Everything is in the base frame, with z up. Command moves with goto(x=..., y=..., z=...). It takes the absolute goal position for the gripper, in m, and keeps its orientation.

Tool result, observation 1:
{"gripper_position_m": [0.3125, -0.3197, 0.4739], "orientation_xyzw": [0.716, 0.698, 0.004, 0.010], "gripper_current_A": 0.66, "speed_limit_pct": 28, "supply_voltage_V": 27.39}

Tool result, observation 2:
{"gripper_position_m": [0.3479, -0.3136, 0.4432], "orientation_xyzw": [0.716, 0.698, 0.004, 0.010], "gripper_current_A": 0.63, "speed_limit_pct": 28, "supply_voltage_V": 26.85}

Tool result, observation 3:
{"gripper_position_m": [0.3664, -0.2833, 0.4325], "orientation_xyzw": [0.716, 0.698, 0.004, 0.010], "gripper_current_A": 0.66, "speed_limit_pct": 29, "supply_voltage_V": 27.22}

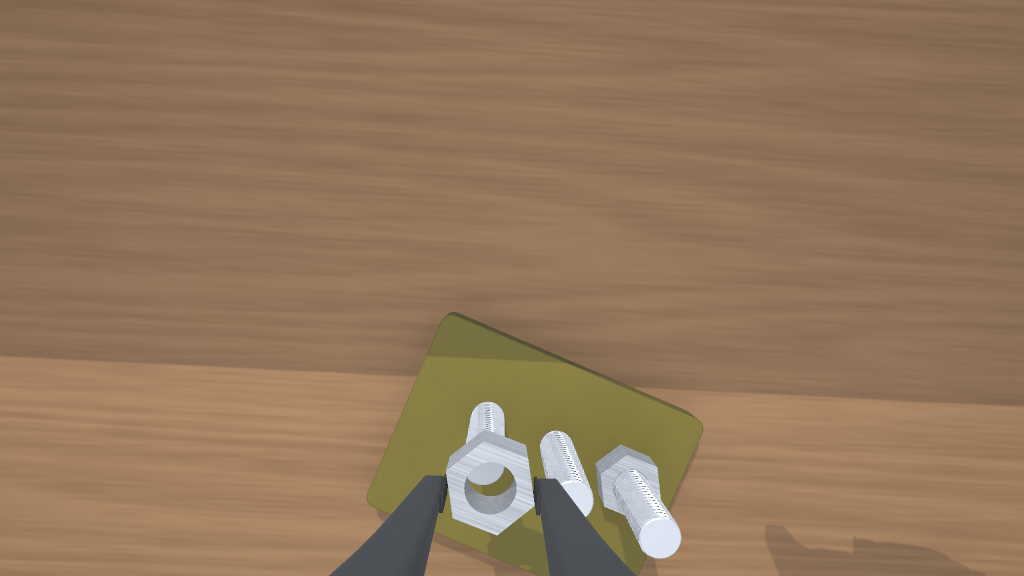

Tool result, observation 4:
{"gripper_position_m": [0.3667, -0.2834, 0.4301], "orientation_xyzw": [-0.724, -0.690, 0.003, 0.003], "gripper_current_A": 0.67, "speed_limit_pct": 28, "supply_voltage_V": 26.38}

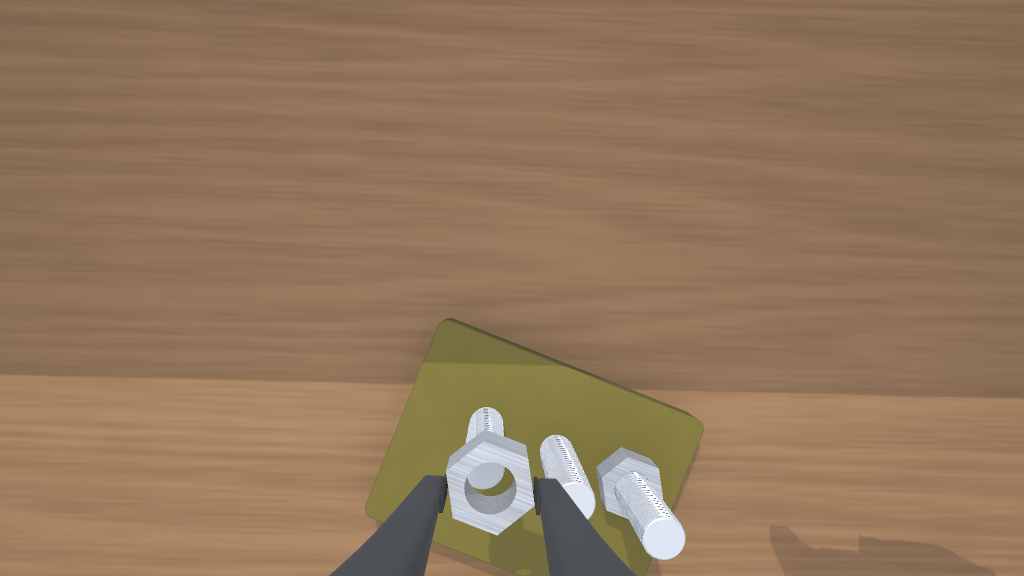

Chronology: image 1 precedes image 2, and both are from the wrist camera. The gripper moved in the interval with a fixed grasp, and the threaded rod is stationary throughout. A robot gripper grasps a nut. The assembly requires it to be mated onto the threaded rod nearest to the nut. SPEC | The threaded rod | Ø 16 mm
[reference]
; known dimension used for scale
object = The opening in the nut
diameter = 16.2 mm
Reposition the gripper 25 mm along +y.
goto(x=0.3667, y=-0.2584, z=0.4301)
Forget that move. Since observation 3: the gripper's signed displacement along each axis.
[0.0003, -0.0001, -0.0024]
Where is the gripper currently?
[0.3667, -0.2834, 0.4301]
